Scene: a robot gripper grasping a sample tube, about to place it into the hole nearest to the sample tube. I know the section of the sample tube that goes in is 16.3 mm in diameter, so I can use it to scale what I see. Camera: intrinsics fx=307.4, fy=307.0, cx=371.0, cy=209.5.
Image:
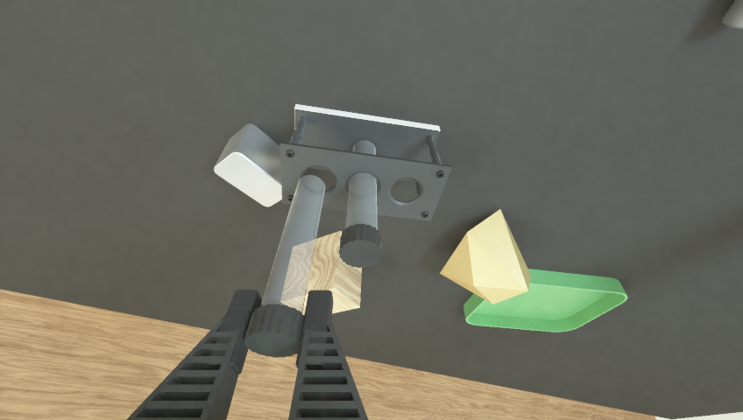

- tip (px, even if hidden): [311, 185]
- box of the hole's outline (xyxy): [302, 167, 334, 193]
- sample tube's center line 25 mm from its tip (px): [305, 213]
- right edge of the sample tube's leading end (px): [324, 188]
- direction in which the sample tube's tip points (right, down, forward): [0.00, -0.66, 0.75]
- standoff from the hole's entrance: 1.5 mm
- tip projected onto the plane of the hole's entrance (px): [312, 183]

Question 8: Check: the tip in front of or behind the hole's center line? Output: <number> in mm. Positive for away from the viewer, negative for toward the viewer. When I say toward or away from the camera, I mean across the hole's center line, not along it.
3.4

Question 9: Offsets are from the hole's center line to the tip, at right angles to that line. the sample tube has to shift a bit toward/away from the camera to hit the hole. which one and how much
toward, 3.4 mm
